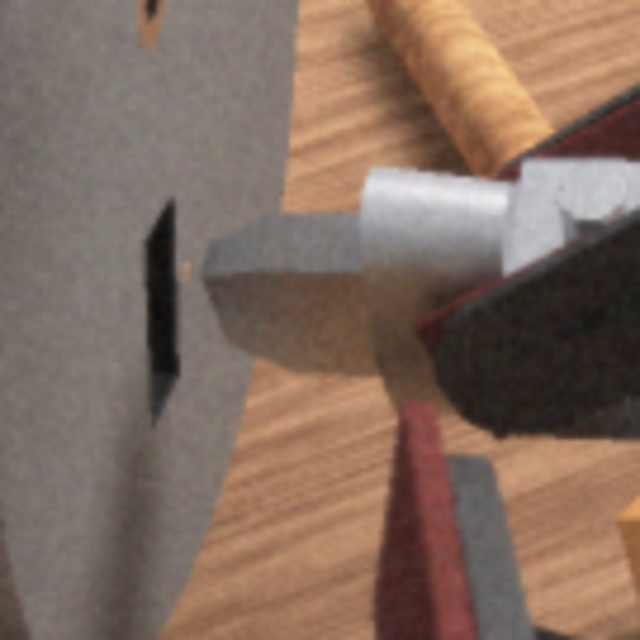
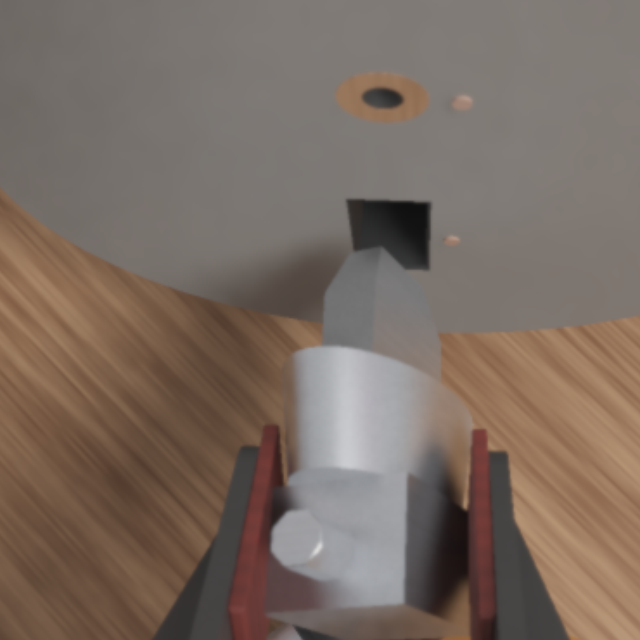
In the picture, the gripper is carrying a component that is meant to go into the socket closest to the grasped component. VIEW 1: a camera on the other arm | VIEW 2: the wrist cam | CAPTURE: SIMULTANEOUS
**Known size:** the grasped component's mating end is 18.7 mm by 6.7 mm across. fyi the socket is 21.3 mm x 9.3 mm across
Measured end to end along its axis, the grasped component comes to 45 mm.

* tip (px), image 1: (218, 293)
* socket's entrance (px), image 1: (162, 312)
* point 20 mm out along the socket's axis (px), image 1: (356, 338)
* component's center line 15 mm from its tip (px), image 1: (365, 297)
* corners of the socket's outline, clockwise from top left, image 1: (172, 197), (178, 375), (152, 425), (145, 244)
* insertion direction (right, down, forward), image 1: [-0.95, -0.13, 0.30]
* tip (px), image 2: (387, 270)
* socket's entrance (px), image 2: (390, 237)
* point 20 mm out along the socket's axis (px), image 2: (384, 384)
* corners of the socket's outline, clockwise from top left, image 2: (350, 200), (427, 203), (425, 269), (359, 266)
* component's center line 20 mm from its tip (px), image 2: (382, 419)
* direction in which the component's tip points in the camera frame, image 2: [0.02, -0.94, 0.35]
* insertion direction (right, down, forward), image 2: [0.03, -0.97, 0.24]
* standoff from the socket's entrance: 5.9 mm
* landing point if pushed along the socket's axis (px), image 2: (389, 227)
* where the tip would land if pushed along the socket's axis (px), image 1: (161, 286)
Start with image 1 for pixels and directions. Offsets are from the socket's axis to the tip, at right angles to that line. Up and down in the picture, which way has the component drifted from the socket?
Up
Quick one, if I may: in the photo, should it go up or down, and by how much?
Down, 2.6 mm
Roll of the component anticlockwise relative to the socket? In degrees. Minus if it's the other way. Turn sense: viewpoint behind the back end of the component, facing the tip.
25.4
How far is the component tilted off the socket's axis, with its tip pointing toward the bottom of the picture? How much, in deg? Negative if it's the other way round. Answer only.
5.7
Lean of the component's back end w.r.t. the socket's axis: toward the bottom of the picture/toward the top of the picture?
up
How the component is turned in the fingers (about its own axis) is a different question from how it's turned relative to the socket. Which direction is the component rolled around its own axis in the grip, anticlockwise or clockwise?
anticlockwise
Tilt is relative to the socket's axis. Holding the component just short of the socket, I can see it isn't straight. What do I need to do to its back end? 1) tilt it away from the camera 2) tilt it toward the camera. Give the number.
1
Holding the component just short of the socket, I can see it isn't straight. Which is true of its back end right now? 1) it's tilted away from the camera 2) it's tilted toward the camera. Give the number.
2
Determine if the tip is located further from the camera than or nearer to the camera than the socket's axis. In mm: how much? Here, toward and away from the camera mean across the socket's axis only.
nearer, 1.8 mm
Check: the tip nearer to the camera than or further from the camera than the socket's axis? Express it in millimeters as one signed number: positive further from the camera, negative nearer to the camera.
-1.8
